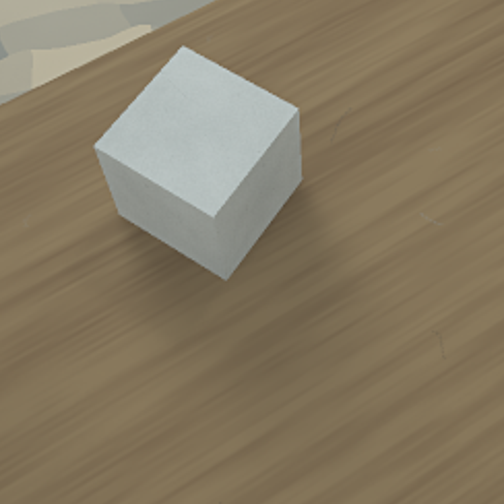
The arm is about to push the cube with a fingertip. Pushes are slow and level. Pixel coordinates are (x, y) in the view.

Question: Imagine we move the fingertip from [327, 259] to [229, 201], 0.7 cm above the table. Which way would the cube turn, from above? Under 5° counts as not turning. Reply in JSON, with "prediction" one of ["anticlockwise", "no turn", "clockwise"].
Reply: {"prediction": "no turn"}
